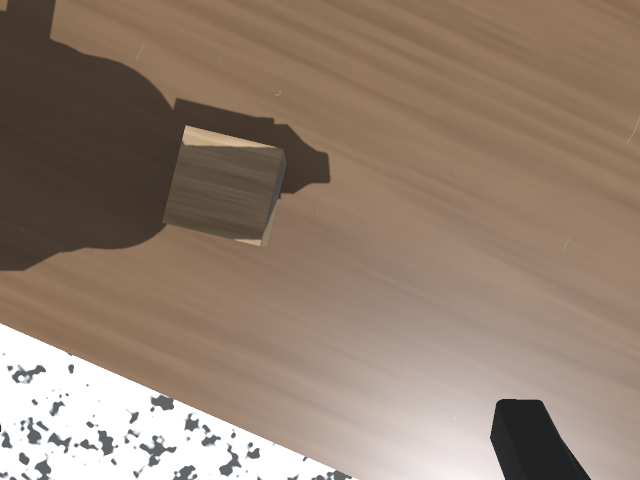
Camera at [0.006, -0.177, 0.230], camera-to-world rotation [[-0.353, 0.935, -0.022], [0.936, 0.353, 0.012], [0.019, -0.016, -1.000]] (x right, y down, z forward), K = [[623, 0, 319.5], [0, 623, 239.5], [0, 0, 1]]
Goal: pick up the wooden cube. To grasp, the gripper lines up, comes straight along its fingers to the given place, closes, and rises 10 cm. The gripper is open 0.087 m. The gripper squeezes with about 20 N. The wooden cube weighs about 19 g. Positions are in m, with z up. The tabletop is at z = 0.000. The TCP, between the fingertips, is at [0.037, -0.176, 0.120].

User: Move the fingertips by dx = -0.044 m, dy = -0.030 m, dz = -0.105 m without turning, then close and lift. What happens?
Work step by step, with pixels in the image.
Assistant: Open fingertips: [113, 180] and [365, 186]
Their height above the table: 0.015 m
Way in: clear.
The fingers overlap it by 0.020 m from their tips.
Width at the pads: 0.033 m
Once gripped, the pads press on it about 5° from head-on.
Weight: about 19 g
Center of mass: [229, 190]
The pads can hold that.
Answer: It's held firmly, and lifts cleanly.
